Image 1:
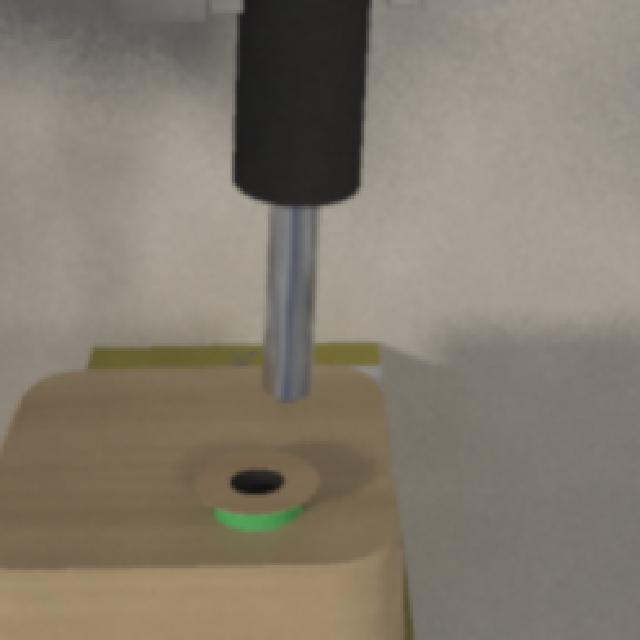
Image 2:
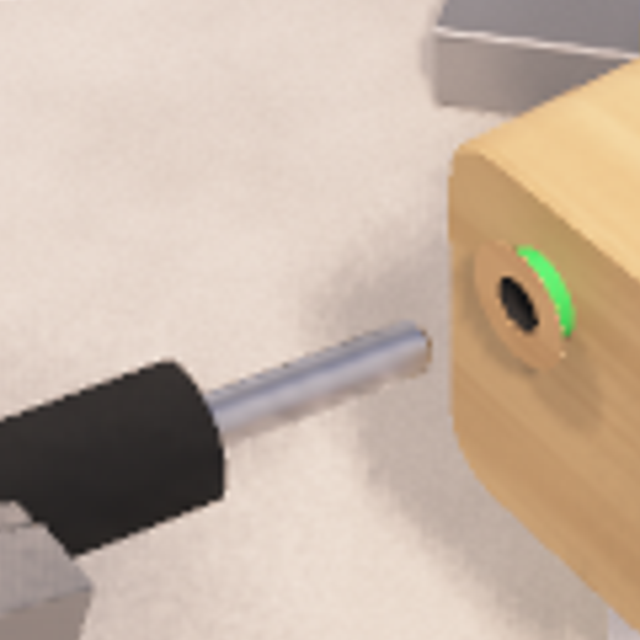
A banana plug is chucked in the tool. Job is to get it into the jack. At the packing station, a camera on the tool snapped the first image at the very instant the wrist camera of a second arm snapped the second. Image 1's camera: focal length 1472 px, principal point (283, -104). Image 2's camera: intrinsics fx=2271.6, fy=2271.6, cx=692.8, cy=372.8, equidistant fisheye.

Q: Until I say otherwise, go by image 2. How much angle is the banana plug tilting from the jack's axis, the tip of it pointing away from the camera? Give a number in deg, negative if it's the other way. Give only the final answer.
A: +2
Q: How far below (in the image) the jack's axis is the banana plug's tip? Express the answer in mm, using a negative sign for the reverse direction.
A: -0.8
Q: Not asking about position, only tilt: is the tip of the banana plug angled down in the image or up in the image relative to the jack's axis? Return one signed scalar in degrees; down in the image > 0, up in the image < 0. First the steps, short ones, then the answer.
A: Tip at (421, 344)
30 mm back along its center line: (24, 493)
If it were straight, that would be at (44, 548)
The difference has a component of 57.5 px up in the image
At about 15.9 px/mm, that's 57.5 / 15.9 = 3.6 mm
Its rear end leans asin(3.6 / 30) = 7° that way, so its tip points down in the image
Answer: +7
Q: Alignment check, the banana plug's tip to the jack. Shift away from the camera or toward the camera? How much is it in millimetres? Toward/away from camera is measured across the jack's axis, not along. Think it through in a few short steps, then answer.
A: Image 2: tip at (421, 344), jack at (518, 305)
Image 1: tip at (286, 392), jack at (257, 482)
Let g be the gap along the axis, d the offset away from image 2's camera, and s the offset downward in image 2
s ≈ -0.8 mm
In image 2 it looks 7.1 mm out along the axis: 0.89 g + 0.46 d = 7.1
In image 1 it looks 2.6 mm across the axis (right is positive): 0.68 d - 0.74 s = 2.6
Solving: g = 6.5 mm, d = 3.0 mm
Answer: Toward, 3.0 mm
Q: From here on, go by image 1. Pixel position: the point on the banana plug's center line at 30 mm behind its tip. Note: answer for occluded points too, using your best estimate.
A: (303, 30)
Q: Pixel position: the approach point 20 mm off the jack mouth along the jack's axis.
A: (249, 235)
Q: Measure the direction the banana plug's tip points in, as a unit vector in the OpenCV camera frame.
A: [-0.04, 0.97, 0.22]
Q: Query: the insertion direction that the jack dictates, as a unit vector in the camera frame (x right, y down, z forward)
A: [0.03, 0.99, 0.12]
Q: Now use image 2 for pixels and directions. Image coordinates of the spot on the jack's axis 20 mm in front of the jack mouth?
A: (277, 436)
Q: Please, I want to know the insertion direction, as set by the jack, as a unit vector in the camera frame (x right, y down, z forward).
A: [0.74, -0.43, 0.51]
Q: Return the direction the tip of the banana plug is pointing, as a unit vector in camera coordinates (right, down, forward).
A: [0.78, -0.32, 0.54]
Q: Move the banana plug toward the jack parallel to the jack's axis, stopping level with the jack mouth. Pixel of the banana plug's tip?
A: (495, 304)
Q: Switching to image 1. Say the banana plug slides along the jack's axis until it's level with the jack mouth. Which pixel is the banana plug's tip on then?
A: (289, 470)
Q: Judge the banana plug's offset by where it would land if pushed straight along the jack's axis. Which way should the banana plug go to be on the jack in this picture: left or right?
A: left
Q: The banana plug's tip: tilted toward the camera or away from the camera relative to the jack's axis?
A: Away
